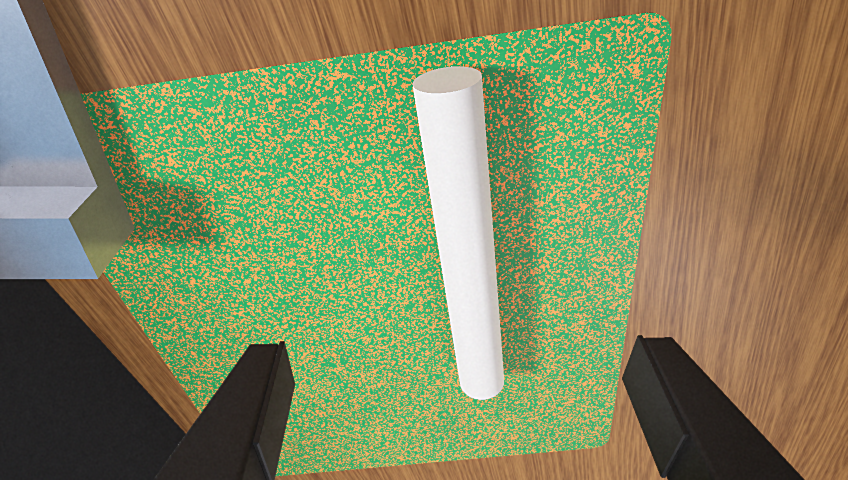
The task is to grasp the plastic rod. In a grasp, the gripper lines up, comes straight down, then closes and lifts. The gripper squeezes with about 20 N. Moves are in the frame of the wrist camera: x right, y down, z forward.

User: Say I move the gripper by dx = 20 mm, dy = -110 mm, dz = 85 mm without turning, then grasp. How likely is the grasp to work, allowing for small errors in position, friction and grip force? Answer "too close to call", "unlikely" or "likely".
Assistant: unlikely

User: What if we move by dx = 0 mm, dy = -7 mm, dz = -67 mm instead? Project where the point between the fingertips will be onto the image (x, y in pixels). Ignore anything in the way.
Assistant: [503, 435]
